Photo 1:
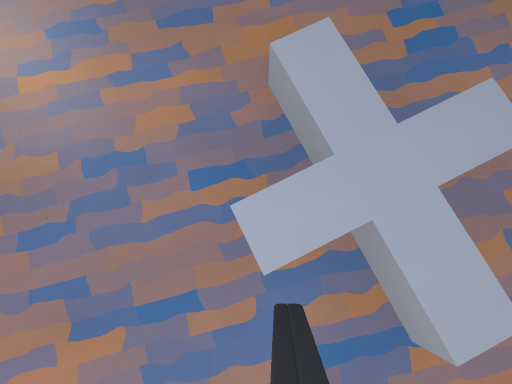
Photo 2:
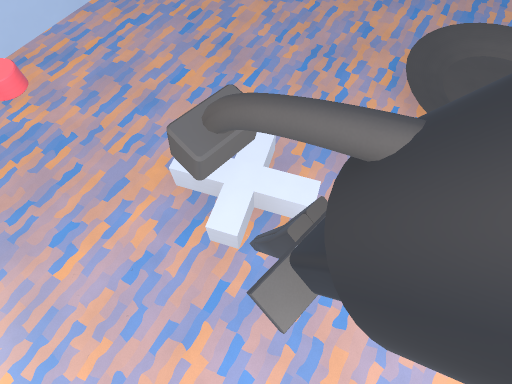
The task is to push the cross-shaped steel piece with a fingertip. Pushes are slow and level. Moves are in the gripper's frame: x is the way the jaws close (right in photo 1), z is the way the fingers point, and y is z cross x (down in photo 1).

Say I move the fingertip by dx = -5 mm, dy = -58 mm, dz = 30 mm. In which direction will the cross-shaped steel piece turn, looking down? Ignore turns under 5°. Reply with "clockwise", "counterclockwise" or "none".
clockwise
